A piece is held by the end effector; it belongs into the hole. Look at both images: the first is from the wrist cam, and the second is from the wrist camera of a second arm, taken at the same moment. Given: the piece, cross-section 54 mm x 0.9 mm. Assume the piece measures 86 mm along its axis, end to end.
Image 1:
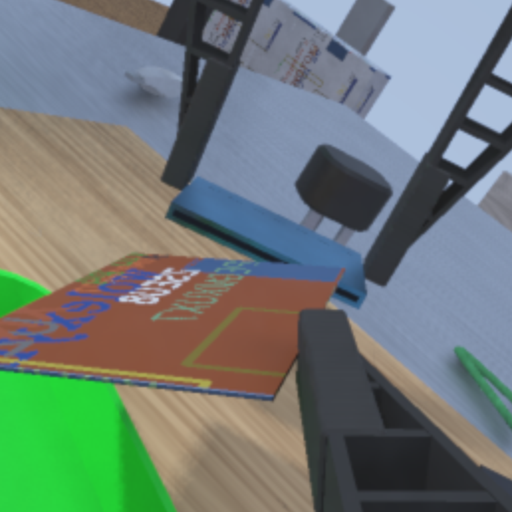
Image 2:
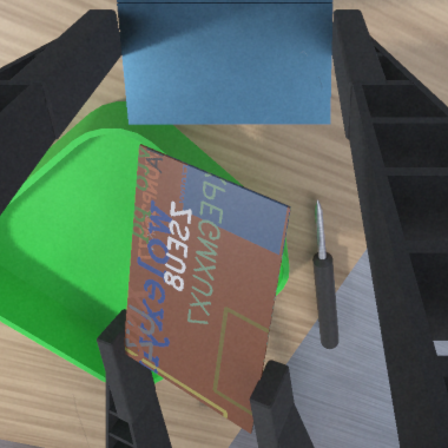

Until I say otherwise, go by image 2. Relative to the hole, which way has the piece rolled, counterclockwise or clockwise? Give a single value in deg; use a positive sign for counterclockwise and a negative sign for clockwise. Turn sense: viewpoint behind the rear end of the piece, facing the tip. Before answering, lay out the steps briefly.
Across its tip, its midline runs from [143, 145] to [286, 205]
Matched to the hole, that would run from [124, 161] to [293, 184]
So it's rolled about 24° counterclockwise
Answer: +24
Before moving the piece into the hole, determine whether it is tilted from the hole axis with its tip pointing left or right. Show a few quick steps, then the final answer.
Tip at [209, 173]
50 mm back along its center line: [194, 306]
If it were straight, that would be at [217, 308]
The difference has a component of 23.1 px left
At about 3.13 px/mm, that's 23.1 / 3.13 = 7.4 mm
Its rear end leans asin(7.4 / 50) = 9° that way, so its tip points right
Answer: Right
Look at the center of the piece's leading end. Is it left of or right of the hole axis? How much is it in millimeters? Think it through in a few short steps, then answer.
Tip at [209, 173], hole at [230, 120]
Gap along the axis ≈ 17.3 mm
Pushed straight in, it lands at [207, 120]
Its miss has a component of 23.5 px left
Scale that way ≈ 3.47 px/mm
Offset = 23.5 / 3.47 = 6.8 mm
Answer: Left, 6.8 mm
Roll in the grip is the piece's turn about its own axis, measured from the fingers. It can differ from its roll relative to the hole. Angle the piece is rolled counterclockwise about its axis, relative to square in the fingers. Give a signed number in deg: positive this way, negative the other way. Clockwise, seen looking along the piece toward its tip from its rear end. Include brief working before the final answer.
Across its tip, its midline runs from [143, 145] to [286, 205]
Square in the fingers, that would run from [144, 144] to [285, 205]
So it's rolled about 1° clockwise
Answer: -1
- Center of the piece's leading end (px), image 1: [236, 261]
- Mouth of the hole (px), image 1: [266, 256]
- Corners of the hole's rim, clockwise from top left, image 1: [175, 209], [358, 296], [355, 302], [172, 216]
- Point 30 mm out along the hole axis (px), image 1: [256, 289]
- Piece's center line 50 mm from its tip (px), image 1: [169, 313]
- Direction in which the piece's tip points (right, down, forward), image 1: [0.24, -0.27, 0.93]
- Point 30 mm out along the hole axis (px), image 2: [234, 209]
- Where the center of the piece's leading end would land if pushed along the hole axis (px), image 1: [243, 244]
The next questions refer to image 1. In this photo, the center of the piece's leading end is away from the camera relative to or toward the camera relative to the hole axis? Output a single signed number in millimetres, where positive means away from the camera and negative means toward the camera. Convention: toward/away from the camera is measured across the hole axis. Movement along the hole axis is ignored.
-0.9
